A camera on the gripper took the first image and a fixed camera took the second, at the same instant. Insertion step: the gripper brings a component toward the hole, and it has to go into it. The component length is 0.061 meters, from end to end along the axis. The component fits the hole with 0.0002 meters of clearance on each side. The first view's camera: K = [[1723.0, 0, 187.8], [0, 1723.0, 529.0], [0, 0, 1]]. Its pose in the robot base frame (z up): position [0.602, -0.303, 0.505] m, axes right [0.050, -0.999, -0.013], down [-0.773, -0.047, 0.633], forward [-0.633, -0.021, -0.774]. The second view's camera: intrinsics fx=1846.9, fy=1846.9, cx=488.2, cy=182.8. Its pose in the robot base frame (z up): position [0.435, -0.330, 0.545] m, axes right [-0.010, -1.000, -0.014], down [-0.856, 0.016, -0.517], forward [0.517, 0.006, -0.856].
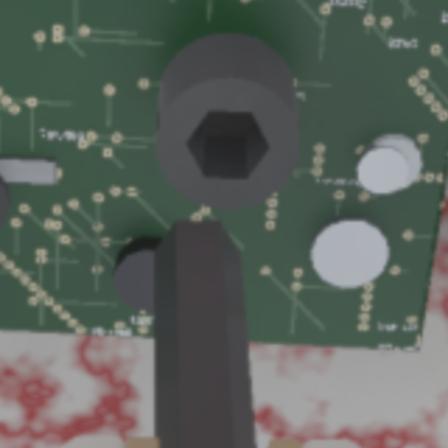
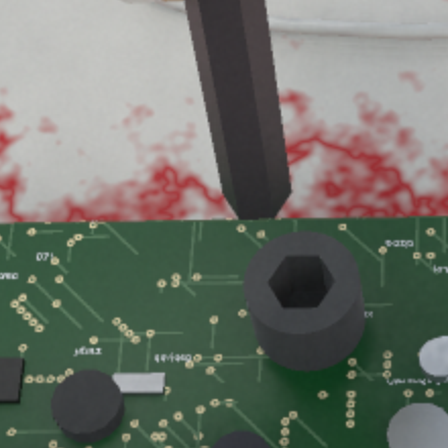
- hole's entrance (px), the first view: (228, 145)
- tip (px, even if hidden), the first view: (197, 250)
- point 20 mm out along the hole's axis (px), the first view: (229, 260)
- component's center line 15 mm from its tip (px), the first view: (201, 350)
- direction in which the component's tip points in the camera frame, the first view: [-0.02, -0.62, 0.79]
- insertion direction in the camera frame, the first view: [0.01, -0.63, 0.77]
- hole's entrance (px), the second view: (301, 281)
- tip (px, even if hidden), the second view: (257, 196)
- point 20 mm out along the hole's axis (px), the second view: (281, 189)
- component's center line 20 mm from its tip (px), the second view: (238, 82)
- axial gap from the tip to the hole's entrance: 18.7 mm
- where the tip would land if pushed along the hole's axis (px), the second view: (278, 282)
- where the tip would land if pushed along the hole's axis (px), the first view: (199, 144)

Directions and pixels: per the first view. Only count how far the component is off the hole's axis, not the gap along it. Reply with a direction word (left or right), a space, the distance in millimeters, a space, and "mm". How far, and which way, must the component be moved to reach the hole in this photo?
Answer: right 2.6 mm

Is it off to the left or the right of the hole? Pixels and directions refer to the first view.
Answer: left

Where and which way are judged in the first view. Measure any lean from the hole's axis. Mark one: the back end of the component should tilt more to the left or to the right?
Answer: left

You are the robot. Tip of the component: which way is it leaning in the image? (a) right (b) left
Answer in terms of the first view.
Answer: b
